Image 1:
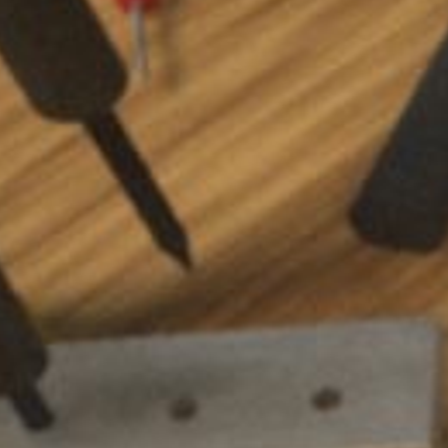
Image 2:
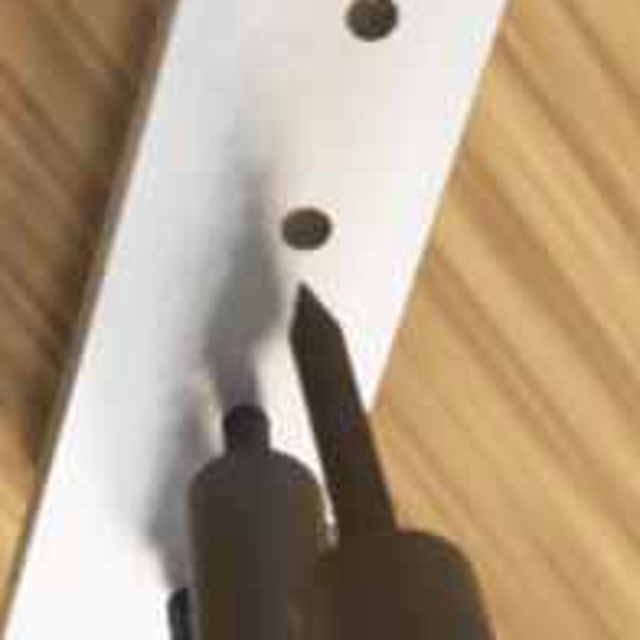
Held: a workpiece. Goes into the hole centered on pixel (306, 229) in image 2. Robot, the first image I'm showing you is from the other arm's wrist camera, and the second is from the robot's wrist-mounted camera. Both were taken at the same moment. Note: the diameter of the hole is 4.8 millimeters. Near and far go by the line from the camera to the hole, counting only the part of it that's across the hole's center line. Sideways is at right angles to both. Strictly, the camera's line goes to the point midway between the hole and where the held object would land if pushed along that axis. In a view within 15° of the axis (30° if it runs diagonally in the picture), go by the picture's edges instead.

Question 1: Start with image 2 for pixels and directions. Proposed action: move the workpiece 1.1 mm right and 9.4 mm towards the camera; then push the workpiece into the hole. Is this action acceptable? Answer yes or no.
No. That move goes the wrong way. Swing the workpiece's back end 3 degrees left and 5 degrees towards the camera, pivoting on its leading end. Shift the workpiece 1.1 mm right and 9.4 mm away from the camera. Then push it straight in.
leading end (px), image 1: [191, 271]
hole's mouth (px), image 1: [183, 410]
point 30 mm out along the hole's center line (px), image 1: [110, 263]
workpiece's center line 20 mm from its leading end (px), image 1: [130, 170]
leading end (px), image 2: [302, 284]
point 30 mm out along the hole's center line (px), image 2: [341, 429]
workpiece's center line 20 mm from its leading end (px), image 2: [347, 453]
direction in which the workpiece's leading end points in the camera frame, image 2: [-0.09, -0.46, 0.88]
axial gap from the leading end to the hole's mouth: 23.2 mm
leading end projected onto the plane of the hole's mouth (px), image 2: [279, 141]
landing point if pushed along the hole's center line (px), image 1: [241, 383]
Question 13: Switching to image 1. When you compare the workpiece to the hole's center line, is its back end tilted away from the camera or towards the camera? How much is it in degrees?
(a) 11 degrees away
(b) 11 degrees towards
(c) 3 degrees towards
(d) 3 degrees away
c
